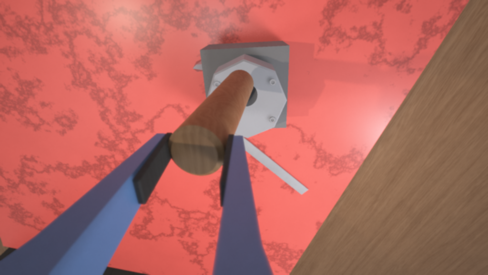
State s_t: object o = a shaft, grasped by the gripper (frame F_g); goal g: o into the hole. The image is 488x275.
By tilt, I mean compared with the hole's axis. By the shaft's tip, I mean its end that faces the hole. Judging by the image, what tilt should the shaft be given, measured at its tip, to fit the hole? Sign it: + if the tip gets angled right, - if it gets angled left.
-6°
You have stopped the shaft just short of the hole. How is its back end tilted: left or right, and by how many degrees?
Left, 6°
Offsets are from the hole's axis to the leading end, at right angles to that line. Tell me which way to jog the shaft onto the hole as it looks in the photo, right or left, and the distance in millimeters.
Right, 3 millimeters
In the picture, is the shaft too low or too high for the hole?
It's too high in the picture.
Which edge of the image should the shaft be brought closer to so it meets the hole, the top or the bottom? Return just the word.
bottom
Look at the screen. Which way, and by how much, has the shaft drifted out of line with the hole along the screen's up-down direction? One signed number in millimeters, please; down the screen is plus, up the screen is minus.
-17 mm
